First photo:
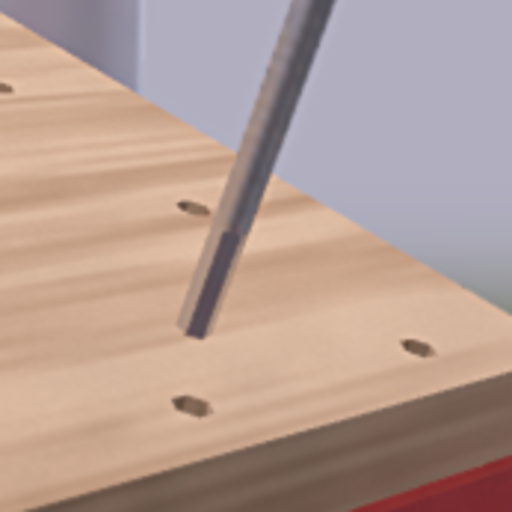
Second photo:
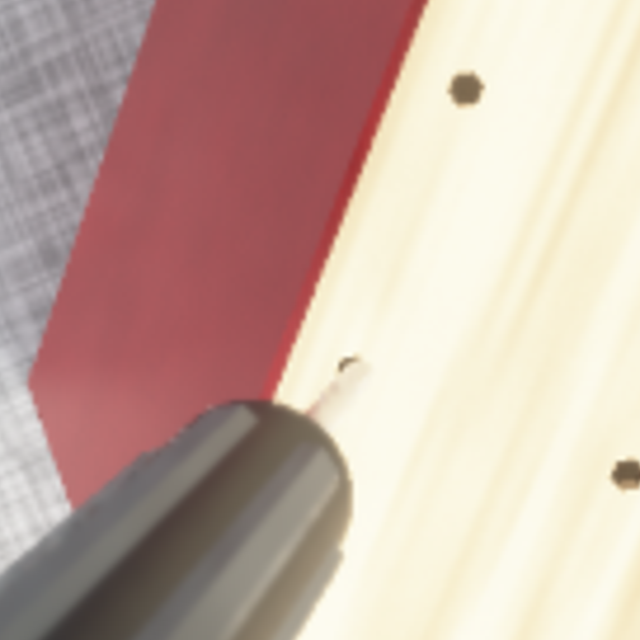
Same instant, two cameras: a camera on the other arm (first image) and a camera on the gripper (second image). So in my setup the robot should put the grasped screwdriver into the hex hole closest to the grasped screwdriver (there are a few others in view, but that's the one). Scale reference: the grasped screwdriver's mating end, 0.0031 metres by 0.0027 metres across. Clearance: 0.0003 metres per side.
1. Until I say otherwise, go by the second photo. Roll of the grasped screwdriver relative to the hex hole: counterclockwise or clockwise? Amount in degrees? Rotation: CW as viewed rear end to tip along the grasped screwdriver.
Can't tell exactly from this view: probably between 12 degrees clockwise and 23 degrees counterclockwise. I'd look again from closer, or from another side.

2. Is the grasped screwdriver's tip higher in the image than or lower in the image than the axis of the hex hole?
higher

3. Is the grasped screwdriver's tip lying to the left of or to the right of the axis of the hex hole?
right

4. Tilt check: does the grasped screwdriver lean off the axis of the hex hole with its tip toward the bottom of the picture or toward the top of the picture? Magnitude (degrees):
down, 2 degrees

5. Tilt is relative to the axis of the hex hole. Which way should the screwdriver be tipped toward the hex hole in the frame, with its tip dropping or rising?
rising

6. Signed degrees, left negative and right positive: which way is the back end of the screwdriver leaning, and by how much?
-5°

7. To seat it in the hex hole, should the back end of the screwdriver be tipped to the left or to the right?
right

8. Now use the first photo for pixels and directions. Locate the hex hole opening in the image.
(192, 406)

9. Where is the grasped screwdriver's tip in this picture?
(193, 330)

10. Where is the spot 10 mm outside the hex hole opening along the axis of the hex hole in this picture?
(222, 298)

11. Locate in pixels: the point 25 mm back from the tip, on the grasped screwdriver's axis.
(295, 50)

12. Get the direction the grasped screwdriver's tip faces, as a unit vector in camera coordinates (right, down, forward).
[-0.34, 0.79, 0.52]

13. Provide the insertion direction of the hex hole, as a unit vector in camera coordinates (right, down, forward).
[-0.27, 0.84, 0.46]

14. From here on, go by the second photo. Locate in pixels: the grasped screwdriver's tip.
(360, 372)

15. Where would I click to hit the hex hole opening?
(352, 371)

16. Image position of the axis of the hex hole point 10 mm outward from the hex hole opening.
(346, 393)

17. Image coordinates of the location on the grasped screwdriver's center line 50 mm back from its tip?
(266, 483)

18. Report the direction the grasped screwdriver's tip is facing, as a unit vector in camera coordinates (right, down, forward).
[0.31, -0.25, 0.92]

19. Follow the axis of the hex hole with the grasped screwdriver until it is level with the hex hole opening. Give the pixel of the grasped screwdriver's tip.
(364, 357)

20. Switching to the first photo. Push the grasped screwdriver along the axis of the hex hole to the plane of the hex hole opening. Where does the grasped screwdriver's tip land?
(172, 406)

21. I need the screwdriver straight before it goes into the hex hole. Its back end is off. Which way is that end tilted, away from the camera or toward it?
Toward the camera.

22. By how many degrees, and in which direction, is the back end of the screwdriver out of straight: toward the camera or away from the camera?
4°, toward the camera
